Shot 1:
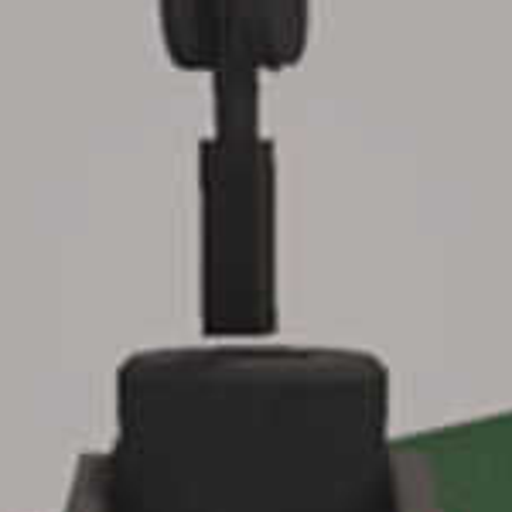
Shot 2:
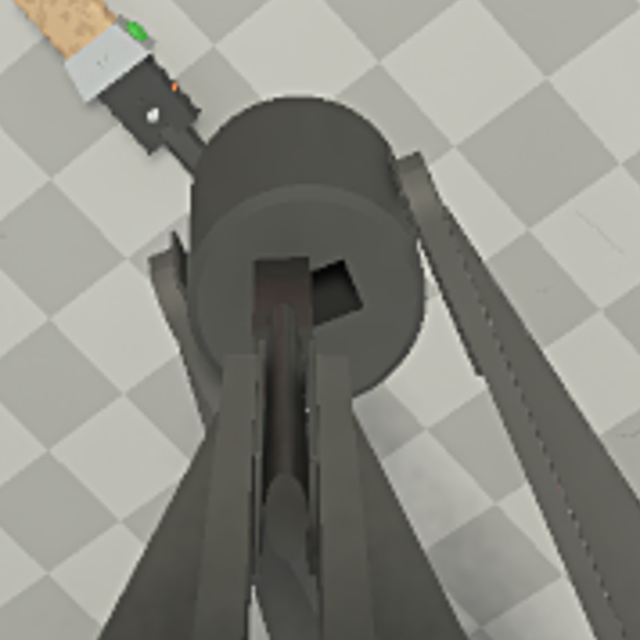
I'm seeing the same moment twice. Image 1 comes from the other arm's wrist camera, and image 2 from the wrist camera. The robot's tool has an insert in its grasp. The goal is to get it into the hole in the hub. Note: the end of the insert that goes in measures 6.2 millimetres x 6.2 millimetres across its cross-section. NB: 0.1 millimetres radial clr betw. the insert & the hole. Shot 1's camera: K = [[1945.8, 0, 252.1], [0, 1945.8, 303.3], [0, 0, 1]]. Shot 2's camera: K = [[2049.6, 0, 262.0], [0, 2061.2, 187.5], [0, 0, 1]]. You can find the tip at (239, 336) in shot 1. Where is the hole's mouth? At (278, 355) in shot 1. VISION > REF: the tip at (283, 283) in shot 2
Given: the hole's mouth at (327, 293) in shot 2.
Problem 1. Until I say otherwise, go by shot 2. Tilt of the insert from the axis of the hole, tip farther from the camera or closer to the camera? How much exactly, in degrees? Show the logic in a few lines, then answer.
If it were straight, the insert would be seen about 23° from end-on
It's seen about 22° from end-on
Its back end leans 23 - 22 = 1° closer to the camera, so its tip points farther from the camera
=> farther, 1 deg

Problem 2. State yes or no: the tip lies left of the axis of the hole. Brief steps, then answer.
Tip at (283, 283), hole at (327, 293)
Gap along the axis ≈ 1.6 mm
Pushed straight in, it lands at (282, 277)
Its miss has a component of 43.1 px left
Scale that way ≈ 8.84 px/mm
Offset = 43.1 / 8.84 = 4.9 mm
=> yes

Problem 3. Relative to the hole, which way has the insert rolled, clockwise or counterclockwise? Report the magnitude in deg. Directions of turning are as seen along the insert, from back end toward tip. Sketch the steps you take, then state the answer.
Across its tip, its midline runs from (255, 284) to (310, 281)
Matched to the hole, that would run from (257, 292) to (308, 273)
So it's rolled about 19° clockwise
=> clockwise, 19 deg

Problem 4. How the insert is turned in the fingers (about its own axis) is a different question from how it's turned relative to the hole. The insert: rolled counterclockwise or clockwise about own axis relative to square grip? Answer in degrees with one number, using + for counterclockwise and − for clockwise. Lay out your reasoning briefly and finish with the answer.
Across its tip, its midline runs from (255, 284) to (310, 281)
Square in the fingers, that would run from (255, 282) to (310, 283)
So it's rolled about 4° counterclockwise
=> +4

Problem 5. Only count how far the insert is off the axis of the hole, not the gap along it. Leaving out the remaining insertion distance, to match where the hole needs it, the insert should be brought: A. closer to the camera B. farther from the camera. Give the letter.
B
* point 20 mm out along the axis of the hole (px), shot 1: (278, 158)
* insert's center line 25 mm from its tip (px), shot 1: (236, 93)
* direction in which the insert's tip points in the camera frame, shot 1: [0.01, 1.00, 0.04]
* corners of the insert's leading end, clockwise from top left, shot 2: (253, 258), (309, 255), (312, 307), (256, 310)
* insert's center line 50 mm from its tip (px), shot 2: (286, 492)
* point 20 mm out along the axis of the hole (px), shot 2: (336, 369)
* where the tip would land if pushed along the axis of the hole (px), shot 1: (239, 352)

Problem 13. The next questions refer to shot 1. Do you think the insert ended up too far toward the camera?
No

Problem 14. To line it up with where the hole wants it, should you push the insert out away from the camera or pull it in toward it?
Pull in

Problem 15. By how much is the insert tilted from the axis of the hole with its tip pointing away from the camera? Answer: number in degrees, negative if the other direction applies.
-1
